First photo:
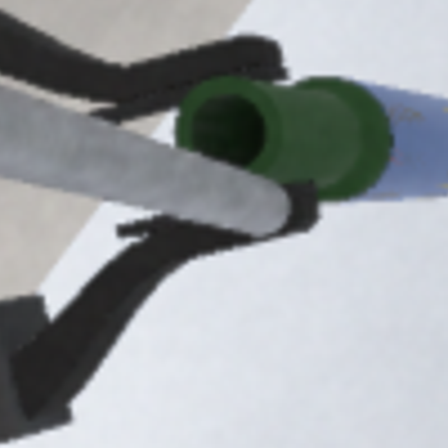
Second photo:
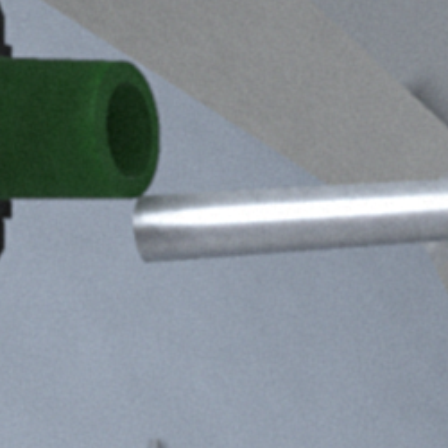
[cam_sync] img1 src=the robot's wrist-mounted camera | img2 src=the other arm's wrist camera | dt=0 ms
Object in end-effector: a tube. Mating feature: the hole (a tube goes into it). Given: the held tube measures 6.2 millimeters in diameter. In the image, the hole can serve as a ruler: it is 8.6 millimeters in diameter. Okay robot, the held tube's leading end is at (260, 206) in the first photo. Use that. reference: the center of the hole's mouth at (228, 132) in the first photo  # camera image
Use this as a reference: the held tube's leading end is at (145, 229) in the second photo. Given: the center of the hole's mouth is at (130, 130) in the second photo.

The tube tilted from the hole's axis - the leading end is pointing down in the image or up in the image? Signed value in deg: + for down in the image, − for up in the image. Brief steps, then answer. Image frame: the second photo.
Leading end at (145, 229)
20 mm back along its center line: (372, 214)
If it were straight, that would be at (370, 227)
The difference has a component of 11.9 px up in the image
At about 10.26 px/mm, that's 11.9 / 10.26 = 1.2 mm
Its tail end leans asin(1.2 / 20) = 3° that way, so its leading end points down in the image
Final answer: +3

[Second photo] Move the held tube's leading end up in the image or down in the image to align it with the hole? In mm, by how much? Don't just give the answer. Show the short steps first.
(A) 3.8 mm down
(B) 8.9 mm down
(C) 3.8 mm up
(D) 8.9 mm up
Leading end at (145, 229), hole at (130, 130)
Gap along the axis ≈ 0.5 mm
Pushed straight in, it lands at (140, 229)
Its miss has a component of 98.7 px down in the image
Scale that way ≈ 11.07 px/mm
Offset = 98.7 / 11.07 = 8.9 mm
Final answer: D

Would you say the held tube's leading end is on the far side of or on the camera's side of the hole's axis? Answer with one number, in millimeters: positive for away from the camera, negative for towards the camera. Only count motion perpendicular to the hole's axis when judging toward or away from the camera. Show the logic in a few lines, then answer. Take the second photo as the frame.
The second photo: leading end at (145, 229), hole at (130, 130)
The first photo: leading end at (260, 206), hole at (228, 132)
Let g be the gap along the axis, d the offset away from the second photo's camera, and s the offset downward in the second photo
s ≈ 8.9 mm
In the second photo it looks 0.7 mm out along the axis: 0.92 g + 0.4 d - 0.03 s = 0.7
In the first photo it looks -3.9 mm out along the axis: 0.33 g - 0.88 d - 0.33 s = -3.9
Solving: g = 0.5 mm, d = 1.3 mm
Final answer: +1.3

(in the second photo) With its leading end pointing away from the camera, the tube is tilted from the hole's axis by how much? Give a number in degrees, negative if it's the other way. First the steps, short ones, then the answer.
Leading end at (145, 229)
20 mm back along its center line: (372, 214)
If it were straight, that would be at (370, 227)
The difference has a component of 3.5 px away from the camera
At about 1.61 px/mm, that's 3.5 / 1.61 = 2.2 mm
Its tail end leans asin(2.2 / 20) = 6° that way, so its leading end points towards the camera
Final answer: -6
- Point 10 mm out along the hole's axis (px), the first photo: (194, 129)
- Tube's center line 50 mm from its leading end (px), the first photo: (112, 164)
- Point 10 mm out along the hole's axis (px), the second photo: (249, 132)
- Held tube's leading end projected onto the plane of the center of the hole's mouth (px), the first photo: (261, 206)
